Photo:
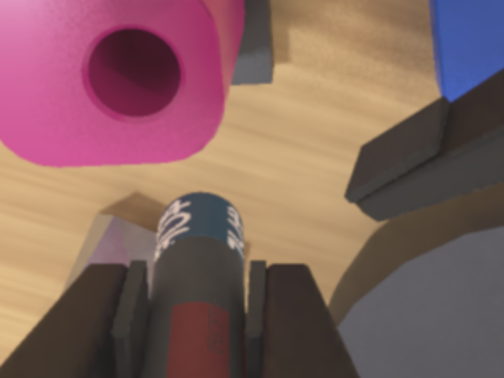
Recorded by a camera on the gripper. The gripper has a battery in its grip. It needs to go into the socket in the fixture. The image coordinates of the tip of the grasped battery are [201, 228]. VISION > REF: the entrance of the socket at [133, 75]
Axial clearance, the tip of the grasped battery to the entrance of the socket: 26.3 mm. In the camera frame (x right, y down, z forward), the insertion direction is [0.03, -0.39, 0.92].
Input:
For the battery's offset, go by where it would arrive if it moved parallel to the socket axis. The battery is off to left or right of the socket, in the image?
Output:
Right
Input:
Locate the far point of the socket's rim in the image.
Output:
[120, 116]
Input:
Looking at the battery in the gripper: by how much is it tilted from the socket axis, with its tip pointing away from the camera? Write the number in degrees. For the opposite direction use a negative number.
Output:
1
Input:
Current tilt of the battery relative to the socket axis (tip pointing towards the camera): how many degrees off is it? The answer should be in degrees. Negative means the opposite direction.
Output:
-1
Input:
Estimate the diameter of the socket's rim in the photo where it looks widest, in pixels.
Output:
95
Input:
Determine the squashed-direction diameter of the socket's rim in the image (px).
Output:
87
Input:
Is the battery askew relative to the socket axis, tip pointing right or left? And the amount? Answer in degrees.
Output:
4° left
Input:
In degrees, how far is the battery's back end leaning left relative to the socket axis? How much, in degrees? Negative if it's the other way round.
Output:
-4
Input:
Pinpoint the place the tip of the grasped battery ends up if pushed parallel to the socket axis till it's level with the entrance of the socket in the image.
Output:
[218, 150]
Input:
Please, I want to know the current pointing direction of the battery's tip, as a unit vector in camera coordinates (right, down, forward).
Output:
[-0.05, -0.39, 0.92]
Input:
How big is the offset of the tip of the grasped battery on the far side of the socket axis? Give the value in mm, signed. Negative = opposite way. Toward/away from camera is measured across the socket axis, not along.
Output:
6.8
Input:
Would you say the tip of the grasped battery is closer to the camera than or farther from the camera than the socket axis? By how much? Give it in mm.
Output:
6.8 mm farther
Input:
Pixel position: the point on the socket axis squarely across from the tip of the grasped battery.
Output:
[101, 142]
